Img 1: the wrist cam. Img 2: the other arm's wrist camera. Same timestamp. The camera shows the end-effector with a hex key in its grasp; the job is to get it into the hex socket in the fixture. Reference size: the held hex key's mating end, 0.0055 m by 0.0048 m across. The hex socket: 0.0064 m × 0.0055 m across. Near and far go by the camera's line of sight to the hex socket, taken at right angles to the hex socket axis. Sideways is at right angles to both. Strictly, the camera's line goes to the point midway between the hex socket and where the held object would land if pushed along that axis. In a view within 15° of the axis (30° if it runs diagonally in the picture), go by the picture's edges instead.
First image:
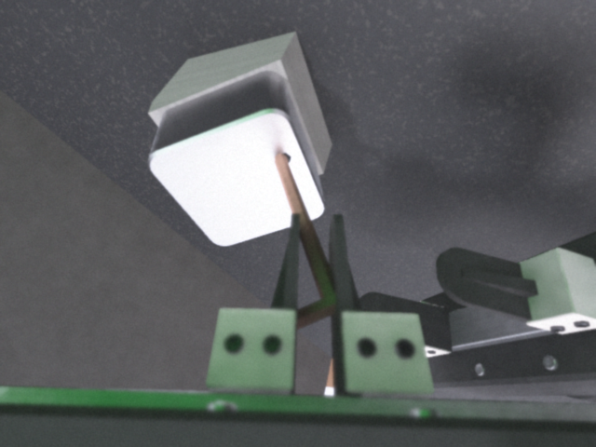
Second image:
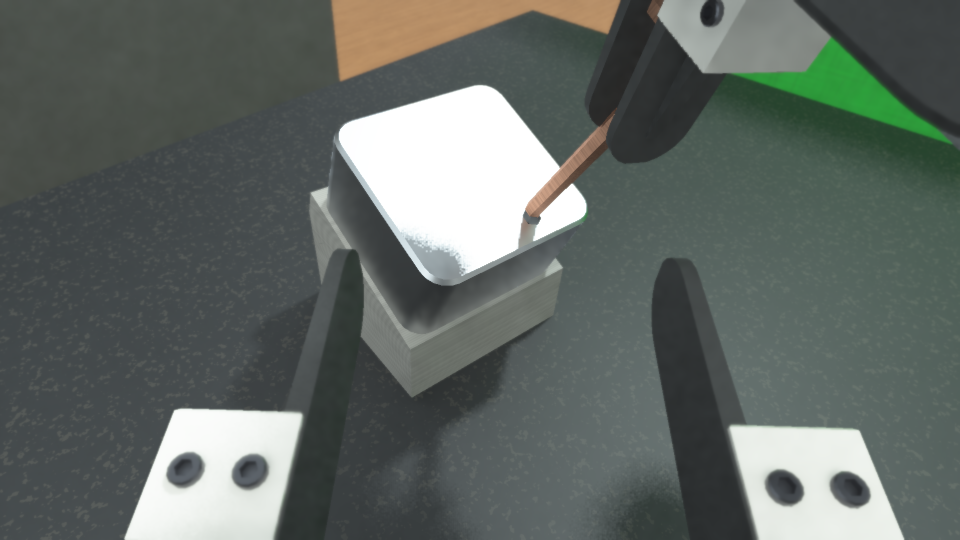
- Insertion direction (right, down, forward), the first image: [-0.11, -0.73, 0.68]
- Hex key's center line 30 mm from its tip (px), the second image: (584, 157)
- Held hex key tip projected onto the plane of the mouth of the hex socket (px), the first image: (279, 157)
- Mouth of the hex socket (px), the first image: (284, 158)
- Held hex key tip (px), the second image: (532, 210)
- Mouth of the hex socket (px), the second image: (532, 216)
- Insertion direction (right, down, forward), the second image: [-0.29, 0.49, 0.82]
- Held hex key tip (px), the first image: (279, 158)
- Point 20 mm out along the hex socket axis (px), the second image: (558, 175)
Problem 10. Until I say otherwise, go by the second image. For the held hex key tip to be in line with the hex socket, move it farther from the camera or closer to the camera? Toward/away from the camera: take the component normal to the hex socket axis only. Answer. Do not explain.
Closer
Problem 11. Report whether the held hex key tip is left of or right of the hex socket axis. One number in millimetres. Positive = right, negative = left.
-1.0
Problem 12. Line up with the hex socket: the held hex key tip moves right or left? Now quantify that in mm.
Right, 1.0 mm
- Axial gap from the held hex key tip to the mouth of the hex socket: 0.5 mm
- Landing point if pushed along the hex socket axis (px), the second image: (531, 211)
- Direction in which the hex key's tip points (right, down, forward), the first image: [-0.24, -0.67, 0.70]
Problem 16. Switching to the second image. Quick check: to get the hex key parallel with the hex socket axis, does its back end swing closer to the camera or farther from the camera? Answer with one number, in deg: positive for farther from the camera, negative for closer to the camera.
+3
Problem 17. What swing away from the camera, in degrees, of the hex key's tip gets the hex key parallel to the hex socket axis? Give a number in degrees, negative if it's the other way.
-3
